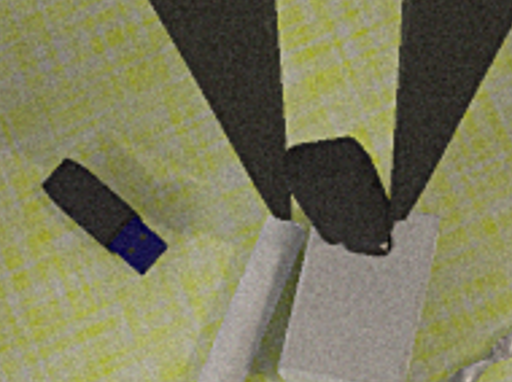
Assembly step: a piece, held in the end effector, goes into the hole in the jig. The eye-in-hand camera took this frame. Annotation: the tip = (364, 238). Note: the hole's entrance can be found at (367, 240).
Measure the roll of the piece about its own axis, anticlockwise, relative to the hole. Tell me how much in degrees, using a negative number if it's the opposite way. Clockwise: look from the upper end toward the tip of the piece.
+13
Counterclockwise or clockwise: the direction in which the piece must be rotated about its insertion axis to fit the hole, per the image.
clockwise
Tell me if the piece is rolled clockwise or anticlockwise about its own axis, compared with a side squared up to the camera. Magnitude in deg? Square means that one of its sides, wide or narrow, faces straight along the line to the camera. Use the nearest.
Clockwise, 27 degrees
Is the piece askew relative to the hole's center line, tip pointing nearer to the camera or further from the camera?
Nearer
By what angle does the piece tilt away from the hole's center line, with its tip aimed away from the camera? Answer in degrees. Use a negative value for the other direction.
-4
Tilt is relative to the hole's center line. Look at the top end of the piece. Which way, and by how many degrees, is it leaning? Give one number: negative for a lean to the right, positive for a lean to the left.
+11°
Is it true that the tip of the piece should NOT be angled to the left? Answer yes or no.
no
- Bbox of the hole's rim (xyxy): [343, 225, 392, 255]
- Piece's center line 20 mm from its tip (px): (344, 200)
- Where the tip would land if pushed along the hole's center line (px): (364, 240)
